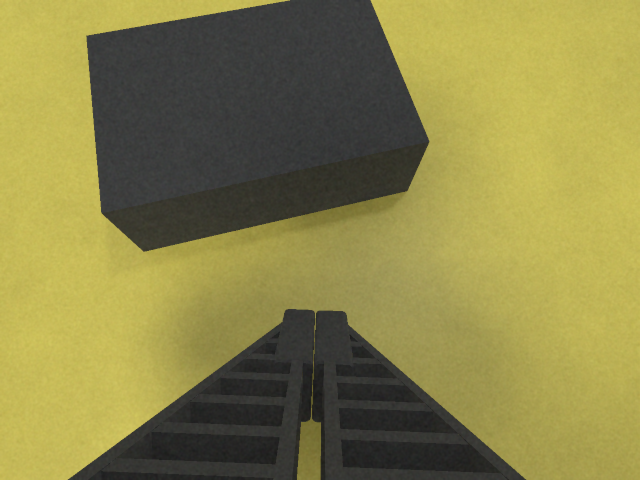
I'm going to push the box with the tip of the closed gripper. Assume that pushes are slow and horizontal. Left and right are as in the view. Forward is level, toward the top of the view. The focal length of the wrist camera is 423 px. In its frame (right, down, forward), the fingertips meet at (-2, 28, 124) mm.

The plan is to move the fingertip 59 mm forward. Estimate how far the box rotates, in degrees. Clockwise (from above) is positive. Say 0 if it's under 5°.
-14
